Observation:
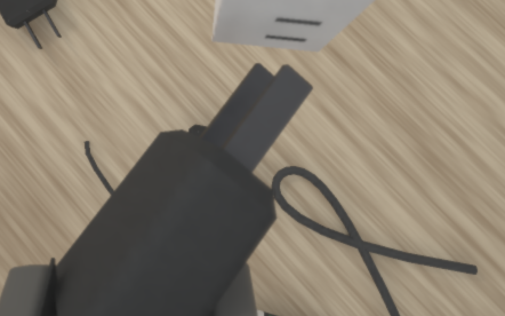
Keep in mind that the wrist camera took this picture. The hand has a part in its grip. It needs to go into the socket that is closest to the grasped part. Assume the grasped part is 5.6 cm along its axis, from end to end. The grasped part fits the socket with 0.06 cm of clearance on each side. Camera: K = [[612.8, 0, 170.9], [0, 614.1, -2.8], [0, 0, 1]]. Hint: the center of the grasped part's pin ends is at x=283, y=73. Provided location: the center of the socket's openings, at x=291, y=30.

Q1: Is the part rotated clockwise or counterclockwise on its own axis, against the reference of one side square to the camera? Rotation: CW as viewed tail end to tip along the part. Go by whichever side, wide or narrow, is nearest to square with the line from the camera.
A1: clockwise
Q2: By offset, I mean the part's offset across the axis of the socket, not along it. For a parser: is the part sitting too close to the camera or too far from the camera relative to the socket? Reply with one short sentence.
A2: It is too far from the camera.
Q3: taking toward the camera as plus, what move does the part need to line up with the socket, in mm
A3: +5.3 mm
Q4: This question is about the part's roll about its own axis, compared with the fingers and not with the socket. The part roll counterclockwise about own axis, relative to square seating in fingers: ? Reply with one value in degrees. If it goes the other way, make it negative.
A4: -19
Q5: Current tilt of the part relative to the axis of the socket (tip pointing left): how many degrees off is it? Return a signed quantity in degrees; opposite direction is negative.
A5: -32
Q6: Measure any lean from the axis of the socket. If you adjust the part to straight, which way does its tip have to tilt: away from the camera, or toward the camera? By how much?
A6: Toward the camera, 6 degrees
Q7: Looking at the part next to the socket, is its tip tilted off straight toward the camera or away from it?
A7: Its tip is tilted off away from the camera.
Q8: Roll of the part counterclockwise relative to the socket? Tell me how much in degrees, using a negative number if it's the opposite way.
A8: -19
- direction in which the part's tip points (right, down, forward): [0.62, -0.75, 0.22]
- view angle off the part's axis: 76 degrees
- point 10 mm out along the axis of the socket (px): x=288, y=87
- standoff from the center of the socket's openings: 6.7 mm
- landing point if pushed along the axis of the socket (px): x=285, y=37
